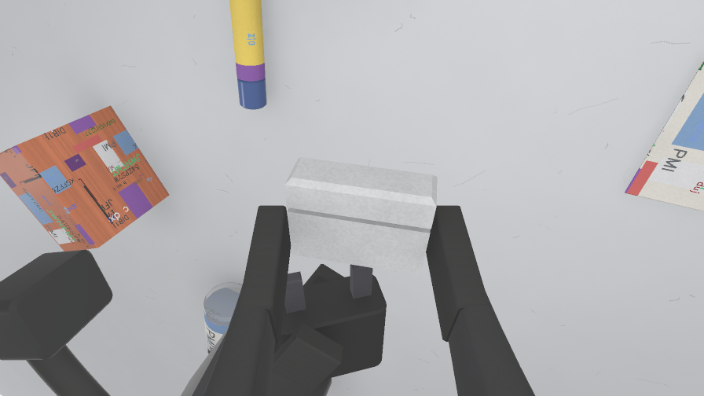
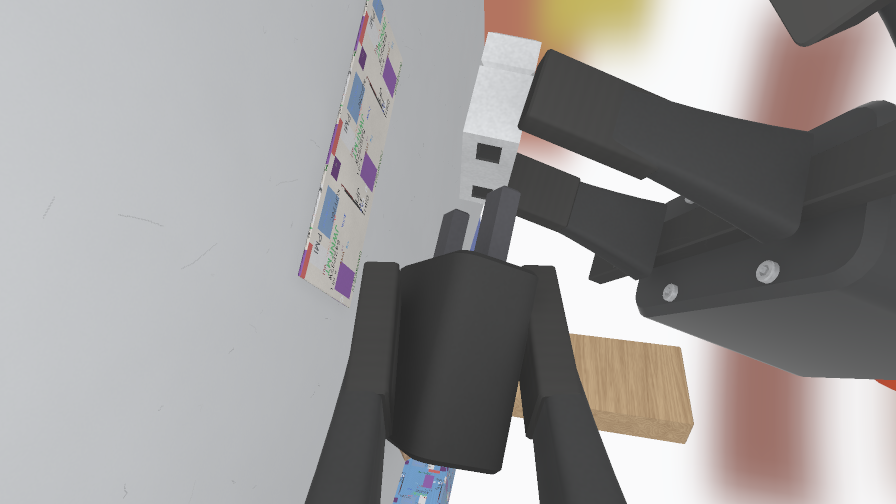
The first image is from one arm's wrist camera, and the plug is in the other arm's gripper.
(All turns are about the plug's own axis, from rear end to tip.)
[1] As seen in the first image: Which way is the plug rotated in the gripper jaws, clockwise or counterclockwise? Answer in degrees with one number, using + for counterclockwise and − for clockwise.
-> +22
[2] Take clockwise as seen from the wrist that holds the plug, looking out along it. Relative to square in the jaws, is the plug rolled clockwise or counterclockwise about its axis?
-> Clockwise
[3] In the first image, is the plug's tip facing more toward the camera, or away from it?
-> Toward
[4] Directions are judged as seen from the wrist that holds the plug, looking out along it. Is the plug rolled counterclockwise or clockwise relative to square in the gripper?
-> Clockwise
